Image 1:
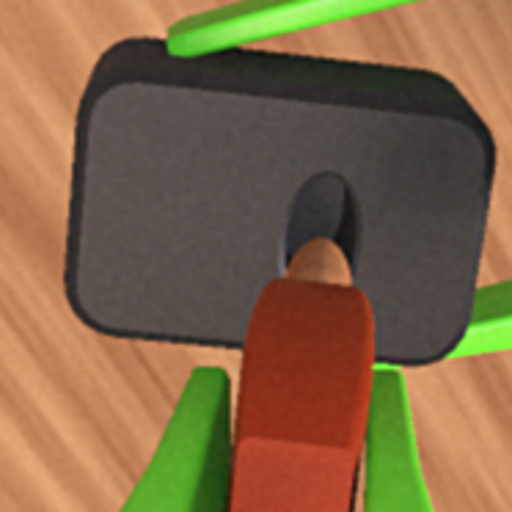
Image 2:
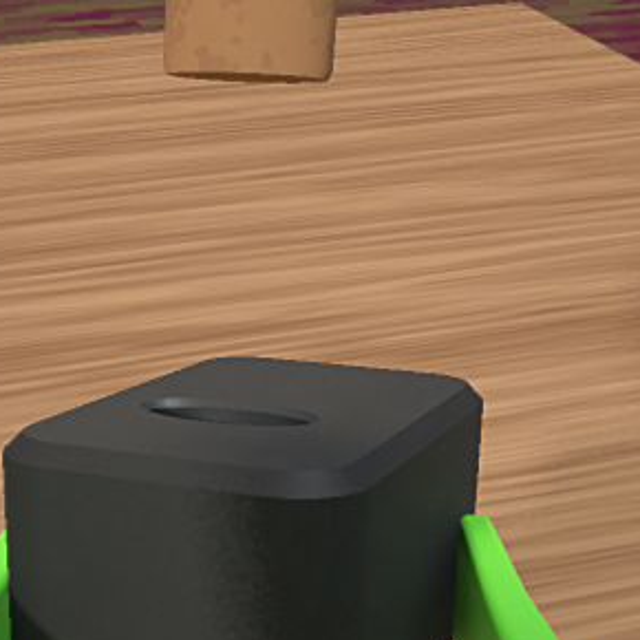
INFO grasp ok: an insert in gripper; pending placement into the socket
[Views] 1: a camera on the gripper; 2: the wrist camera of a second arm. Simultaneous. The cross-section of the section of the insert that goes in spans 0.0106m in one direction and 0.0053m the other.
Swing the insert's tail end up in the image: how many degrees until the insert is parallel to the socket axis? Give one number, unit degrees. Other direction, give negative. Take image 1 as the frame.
-1

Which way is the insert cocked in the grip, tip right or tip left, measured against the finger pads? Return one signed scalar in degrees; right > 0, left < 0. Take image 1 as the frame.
0

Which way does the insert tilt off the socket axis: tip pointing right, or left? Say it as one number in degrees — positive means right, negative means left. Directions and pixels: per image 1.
5

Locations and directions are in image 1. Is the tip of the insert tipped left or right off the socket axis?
right

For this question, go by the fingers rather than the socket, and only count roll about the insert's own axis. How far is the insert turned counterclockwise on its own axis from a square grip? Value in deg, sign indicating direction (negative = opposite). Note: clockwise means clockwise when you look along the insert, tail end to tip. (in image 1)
-6

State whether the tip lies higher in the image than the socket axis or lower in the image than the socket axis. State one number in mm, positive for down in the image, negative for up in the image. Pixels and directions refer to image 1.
0
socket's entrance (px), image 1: [320, 243]
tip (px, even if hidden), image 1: [314, 309]
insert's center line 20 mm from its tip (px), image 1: [303, 399]
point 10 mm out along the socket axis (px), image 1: [328, 276]
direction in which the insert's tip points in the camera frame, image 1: [0.04, -0.34, 0.94]
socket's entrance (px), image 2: [229, 411]
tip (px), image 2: [246, 77]
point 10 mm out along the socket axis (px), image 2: [230, 248]
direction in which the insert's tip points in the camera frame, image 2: [-0.07, 0.96, 0.25]
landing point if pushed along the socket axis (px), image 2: [241, 406]
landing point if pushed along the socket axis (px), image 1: [300, 240]
